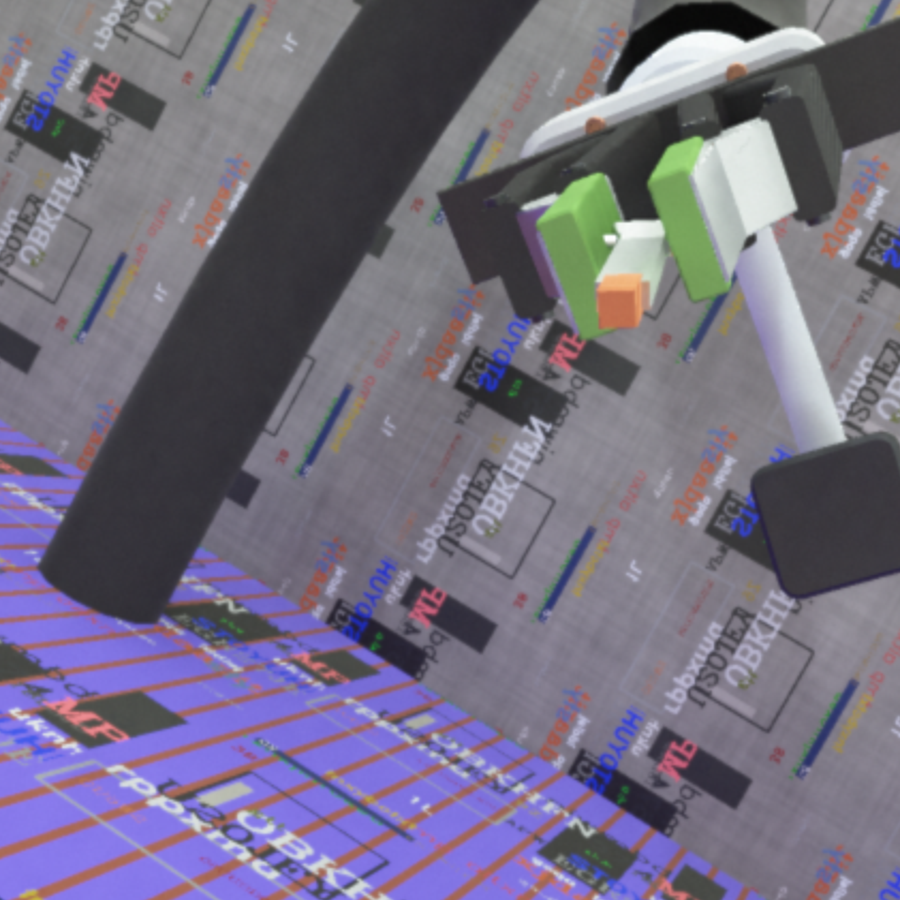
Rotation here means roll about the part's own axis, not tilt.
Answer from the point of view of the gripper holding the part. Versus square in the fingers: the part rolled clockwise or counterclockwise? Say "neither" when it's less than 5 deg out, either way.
counterclockwise

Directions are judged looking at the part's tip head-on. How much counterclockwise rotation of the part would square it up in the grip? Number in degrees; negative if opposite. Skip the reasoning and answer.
17

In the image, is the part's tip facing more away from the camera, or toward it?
toward
